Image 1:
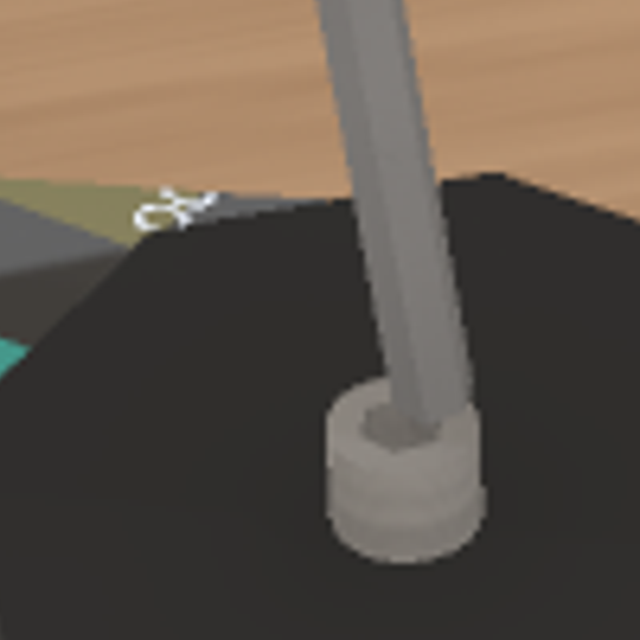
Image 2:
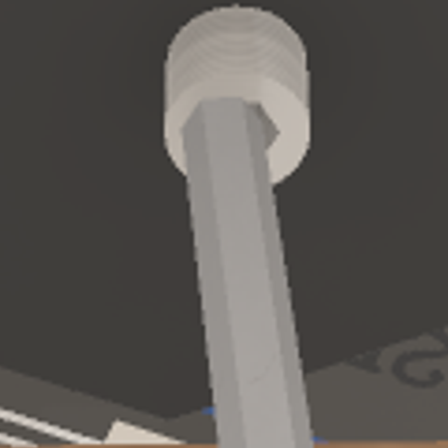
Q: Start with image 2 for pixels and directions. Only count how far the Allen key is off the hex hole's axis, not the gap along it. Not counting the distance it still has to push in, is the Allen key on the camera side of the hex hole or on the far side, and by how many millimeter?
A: On the camera side, 2.1 mm.
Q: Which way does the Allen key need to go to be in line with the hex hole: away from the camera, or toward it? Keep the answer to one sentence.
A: It needs to go away from the camera.
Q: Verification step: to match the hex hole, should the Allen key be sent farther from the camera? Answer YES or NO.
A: YES
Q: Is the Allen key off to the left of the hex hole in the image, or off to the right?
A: It's off to the left.
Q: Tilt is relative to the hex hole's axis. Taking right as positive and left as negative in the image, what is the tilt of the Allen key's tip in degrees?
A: -5°
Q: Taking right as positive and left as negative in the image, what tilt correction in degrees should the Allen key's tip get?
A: 5°
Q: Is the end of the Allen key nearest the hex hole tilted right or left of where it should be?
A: left
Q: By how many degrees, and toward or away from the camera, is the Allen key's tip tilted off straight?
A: 5 degrees, toward the camera.
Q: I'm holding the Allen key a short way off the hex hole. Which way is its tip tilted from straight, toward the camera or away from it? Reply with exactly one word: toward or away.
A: toward
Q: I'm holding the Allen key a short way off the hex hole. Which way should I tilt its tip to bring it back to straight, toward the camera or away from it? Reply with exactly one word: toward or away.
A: away
